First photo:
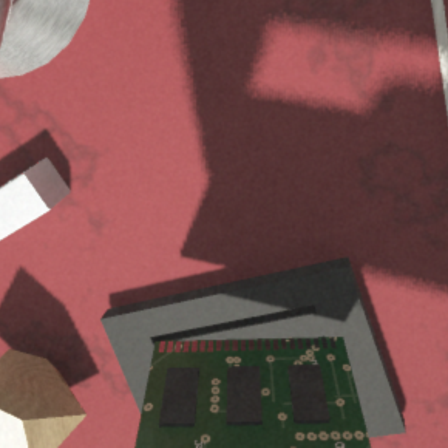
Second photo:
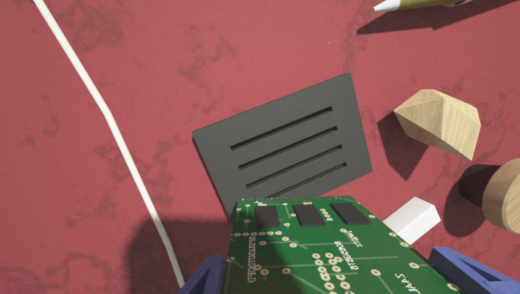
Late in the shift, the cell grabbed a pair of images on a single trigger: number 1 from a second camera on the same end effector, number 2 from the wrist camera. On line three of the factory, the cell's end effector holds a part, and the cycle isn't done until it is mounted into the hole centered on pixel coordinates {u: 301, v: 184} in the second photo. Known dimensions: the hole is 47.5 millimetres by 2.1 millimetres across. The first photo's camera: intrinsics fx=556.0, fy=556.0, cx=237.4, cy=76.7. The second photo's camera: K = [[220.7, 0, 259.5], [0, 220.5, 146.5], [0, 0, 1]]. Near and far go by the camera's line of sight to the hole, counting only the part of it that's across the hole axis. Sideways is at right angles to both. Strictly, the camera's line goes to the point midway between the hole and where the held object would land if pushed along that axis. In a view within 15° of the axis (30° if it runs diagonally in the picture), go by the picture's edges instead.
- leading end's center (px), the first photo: (249, 340)
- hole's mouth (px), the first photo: (229, 325)
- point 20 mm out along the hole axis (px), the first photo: (211, 380)
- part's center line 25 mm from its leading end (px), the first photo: (251, 429)
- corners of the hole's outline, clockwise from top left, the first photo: (150, 337), (313, 305), (315, 312), (153, 344)
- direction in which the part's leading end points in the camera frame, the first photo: [0.00, -0.28, 0.96]
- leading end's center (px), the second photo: (294, 198)
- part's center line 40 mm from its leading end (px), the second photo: (324, 261)
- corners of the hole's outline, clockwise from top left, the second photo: (253, 203), (345, 162), (346, 166), (254, 207)
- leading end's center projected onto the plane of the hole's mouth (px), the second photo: (287, 191)
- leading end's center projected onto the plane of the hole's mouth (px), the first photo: (254, 319)

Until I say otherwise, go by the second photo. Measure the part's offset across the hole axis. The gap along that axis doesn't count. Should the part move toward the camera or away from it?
away

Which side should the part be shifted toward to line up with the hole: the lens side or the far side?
the far side

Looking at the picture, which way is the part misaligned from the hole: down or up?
Down

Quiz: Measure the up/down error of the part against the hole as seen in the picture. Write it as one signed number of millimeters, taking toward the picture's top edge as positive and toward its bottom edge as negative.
-6.8 mm

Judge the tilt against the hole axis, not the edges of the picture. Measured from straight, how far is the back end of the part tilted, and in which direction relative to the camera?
10.3°, toward the camera

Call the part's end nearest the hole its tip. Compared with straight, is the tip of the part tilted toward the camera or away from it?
The tip is tilted 10.3° away from the camera.

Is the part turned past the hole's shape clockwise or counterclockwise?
clockwise
